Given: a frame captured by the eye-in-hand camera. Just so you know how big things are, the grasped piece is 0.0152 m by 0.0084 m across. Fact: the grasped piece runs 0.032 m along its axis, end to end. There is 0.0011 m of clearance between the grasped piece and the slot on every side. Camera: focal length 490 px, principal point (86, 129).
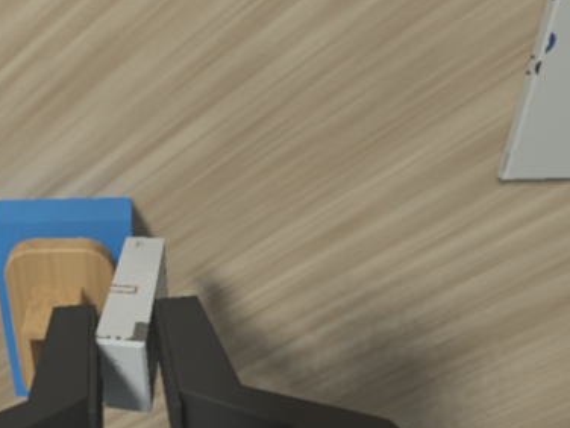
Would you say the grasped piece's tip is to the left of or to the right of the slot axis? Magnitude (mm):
right, 22 mm
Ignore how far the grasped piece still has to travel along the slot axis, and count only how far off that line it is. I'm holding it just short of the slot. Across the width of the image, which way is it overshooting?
To the right.
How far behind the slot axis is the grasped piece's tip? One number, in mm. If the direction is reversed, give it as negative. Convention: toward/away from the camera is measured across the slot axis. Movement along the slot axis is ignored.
-37
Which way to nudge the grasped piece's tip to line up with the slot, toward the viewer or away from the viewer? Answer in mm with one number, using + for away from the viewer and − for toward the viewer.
37
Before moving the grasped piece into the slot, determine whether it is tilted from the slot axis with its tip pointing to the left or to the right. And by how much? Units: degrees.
right, 10°
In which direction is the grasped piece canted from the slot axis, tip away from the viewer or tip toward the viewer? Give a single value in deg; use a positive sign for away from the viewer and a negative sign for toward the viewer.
2
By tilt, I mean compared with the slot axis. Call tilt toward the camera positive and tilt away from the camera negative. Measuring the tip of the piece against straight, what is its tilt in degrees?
-2°
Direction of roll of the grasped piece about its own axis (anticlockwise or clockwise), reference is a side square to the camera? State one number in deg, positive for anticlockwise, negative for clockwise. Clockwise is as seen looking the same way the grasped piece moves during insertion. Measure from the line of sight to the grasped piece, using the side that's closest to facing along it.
14
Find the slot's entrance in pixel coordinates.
(52, 363)
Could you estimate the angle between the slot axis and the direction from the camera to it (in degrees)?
49°
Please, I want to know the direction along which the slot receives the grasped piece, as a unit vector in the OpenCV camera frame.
[0.07, -0.39, 0.92]
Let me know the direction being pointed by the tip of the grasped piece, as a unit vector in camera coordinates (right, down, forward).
[0.25, -0.34, 0.91]
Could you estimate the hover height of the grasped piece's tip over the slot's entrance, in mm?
3 mm
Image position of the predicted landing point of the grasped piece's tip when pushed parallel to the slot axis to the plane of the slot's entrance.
(147, 257)
